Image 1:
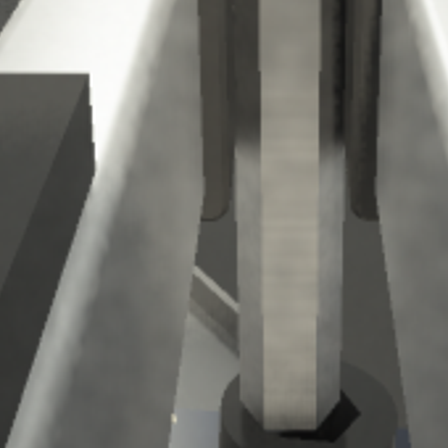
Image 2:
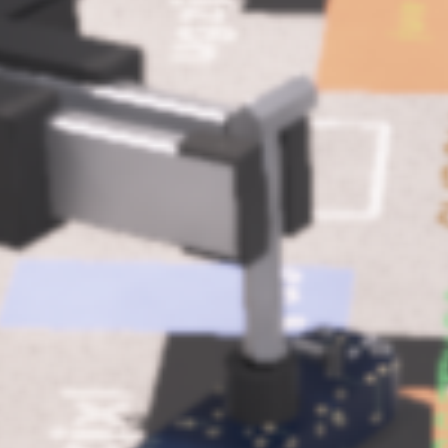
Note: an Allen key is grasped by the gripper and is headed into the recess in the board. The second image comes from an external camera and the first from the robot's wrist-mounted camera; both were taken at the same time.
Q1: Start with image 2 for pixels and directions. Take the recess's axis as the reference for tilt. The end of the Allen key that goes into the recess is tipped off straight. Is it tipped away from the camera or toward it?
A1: toward
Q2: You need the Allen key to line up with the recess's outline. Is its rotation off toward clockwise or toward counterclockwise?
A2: It's off toward counterclockwise.
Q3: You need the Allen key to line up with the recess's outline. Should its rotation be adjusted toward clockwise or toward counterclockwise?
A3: It should be adjusted toward clockwise.
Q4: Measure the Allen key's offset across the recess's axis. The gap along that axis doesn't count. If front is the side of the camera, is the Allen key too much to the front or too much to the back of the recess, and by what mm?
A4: Too much to the back, 1.5 mm.
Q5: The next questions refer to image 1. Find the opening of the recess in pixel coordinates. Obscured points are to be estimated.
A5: (309, 409)
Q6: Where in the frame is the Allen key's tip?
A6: (289, 404)
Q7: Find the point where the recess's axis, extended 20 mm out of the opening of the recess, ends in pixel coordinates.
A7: (324, 219)
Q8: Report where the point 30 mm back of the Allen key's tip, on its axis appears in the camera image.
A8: (289, 113)
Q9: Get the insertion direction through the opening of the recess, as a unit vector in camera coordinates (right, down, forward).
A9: [-0.06, 0.94, 0.34]
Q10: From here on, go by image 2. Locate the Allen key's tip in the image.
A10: (265, 355)
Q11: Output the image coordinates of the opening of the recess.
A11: (261, 360)
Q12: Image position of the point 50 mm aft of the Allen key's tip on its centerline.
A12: (257, 139)
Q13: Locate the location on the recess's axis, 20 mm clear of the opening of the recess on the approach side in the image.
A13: (257, 279)
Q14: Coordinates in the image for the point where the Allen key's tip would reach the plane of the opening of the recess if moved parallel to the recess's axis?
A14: (265, 357)
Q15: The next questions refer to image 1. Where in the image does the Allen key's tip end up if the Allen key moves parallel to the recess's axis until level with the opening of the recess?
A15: (289, 408)
